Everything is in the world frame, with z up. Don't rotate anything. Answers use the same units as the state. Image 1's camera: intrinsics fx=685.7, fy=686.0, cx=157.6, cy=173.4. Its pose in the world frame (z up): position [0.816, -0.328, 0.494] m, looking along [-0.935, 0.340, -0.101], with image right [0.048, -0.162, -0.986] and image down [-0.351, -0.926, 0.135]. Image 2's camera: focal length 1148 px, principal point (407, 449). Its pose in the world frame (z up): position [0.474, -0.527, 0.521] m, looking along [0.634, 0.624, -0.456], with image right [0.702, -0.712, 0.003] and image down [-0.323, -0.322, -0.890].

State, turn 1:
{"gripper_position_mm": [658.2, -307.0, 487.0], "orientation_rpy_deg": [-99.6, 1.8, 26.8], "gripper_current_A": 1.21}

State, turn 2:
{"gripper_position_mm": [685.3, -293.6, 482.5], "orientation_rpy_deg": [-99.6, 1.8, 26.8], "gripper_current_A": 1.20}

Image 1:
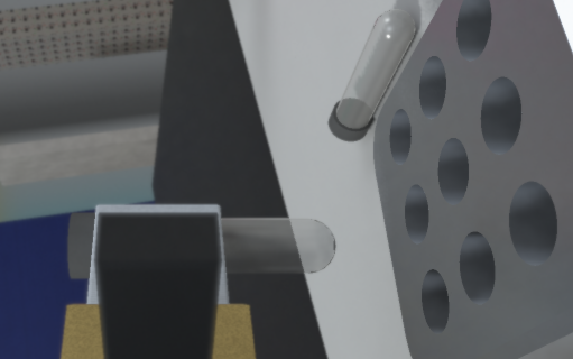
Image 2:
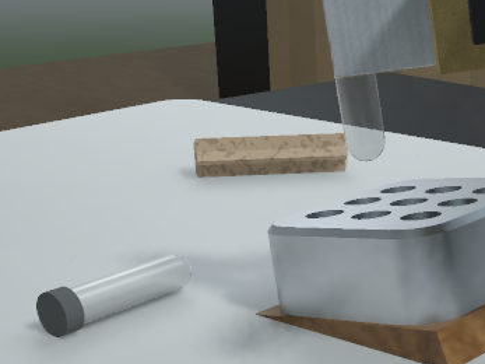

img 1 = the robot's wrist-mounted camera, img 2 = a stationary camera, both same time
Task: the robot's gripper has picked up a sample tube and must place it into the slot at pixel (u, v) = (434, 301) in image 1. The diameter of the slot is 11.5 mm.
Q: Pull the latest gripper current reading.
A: 1.20 A

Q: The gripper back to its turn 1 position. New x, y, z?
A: [658.2, -307.0, 487.0]

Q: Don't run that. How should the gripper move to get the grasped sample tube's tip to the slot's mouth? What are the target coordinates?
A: [691.1, -307.7, 469.0]

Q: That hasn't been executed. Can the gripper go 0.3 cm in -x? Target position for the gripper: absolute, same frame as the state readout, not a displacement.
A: [682.3, -293.6, 482.5]
